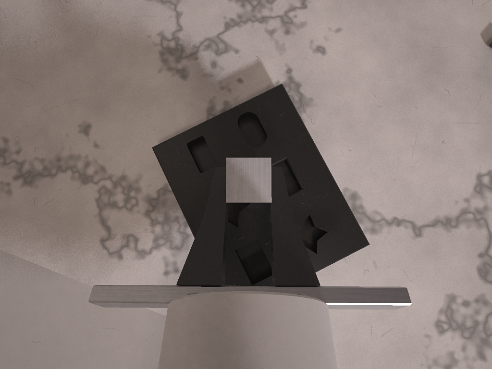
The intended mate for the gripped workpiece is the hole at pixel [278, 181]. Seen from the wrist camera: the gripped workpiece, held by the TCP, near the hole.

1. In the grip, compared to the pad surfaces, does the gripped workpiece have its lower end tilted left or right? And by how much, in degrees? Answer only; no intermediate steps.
left, 1°

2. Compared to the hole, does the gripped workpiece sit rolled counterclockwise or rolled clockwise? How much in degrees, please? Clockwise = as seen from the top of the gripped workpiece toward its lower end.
clockwise, 27°

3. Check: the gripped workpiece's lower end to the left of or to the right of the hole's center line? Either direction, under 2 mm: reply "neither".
left

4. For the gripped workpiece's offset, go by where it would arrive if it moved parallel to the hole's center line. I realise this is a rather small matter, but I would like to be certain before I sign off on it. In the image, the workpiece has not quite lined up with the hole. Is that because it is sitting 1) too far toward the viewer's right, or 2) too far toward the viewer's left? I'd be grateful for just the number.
2

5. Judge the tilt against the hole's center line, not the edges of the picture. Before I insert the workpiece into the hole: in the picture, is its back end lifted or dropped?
Dropped

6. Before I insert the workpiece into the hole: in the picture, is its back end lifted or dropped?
Dropped

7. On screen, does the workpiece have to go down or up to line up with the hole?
Up

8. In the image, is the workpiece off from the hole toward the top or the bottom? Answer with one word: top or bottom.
bottom

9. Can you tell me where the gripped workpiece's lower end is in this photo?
(248, 185)

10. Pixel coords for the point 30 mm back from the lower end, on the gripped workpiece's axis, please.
(248, 181)

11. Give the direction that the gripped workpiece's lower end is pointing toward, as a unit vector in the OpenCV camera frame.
[0.00, 0.07, 1.00]
